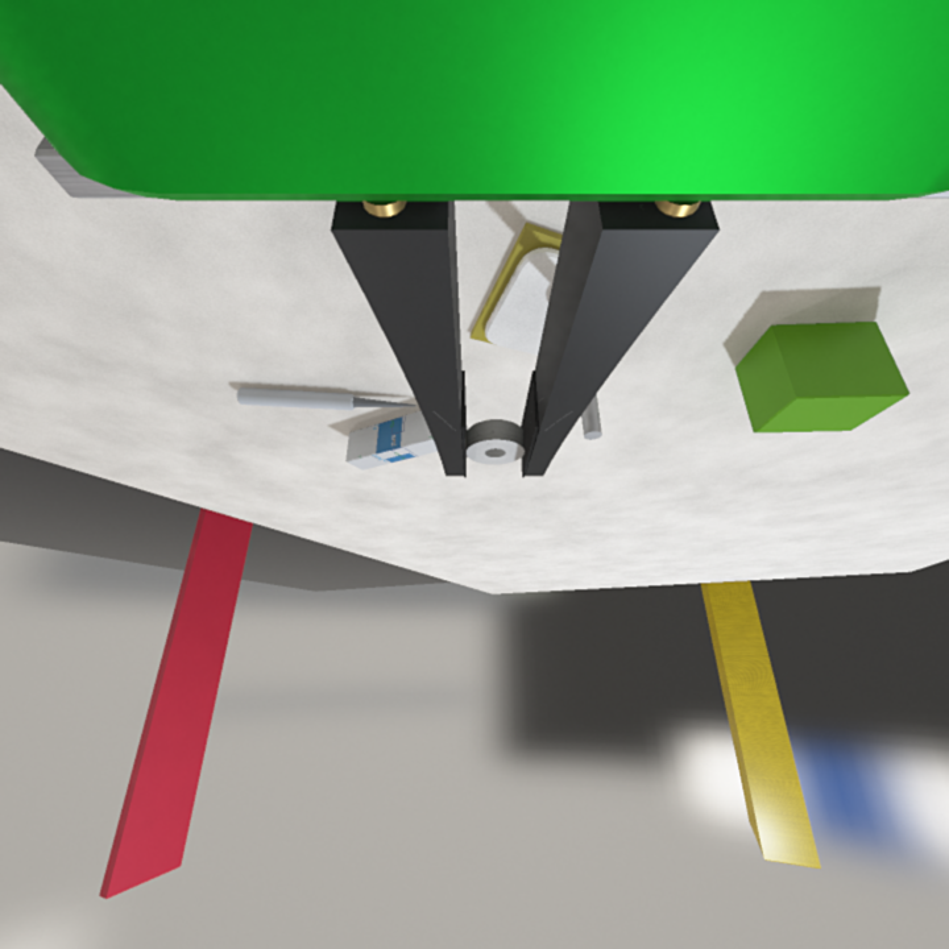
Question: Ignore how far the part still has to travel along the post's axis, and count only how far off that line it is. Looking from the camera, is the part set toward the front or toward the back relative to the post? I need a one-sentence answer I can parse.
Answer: It is set toward the front.

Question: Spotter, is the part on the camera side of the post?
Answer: Yes

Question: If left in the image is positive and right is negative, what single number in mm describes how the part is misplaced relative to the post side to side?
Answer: +32.0 mm
